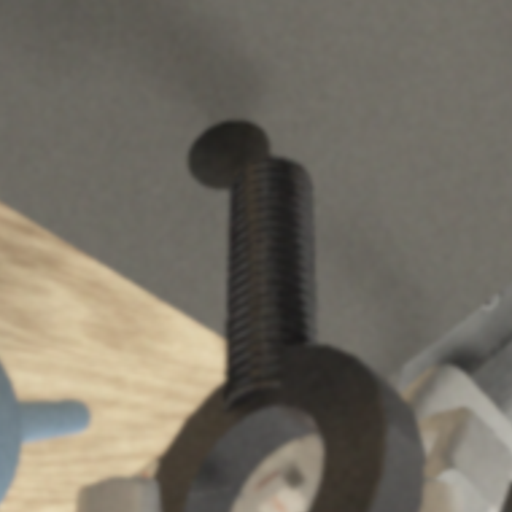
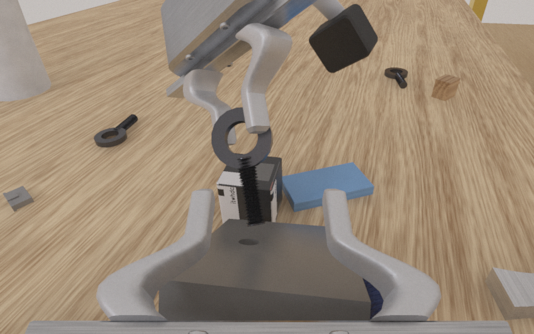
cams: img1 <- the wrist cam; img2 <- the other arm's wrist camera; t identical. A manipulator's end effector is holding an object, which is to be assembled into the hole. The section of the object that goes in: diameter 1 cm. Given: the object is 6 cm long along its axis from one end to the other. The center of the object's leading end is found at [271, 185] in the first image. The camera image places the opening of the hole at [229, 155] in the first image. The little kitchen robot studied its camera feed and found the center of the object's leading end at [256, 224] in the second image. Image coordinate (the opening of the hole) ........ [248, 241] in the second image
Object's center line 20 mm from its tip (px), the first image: [271, 312]
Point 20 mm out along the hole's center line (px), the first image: [273, 263]
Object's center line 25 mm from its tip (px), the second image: [248, 175]
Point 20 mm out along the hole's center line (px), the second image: [250, 202]
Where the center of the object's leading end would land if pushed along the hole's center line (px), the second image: [255, 242]
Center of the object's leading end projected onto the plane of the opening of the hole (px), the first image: [251, 139]
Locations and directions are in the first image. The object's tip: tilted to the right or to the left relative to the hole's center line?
Right
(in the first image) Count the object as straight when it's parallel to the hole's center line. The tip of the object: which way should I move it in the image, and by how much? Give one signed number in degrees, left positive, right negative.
15°
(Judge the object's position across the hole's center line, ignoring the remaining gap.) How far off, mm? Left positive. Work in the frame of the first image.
-3.2 mm
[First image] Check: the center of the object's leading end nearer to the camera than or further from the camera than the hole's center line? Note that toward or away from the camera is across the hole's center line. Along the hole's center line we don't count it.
Nearer
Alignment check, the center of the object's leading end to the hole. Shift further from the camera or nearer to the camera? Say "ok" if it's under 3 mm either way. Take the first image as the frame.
ok
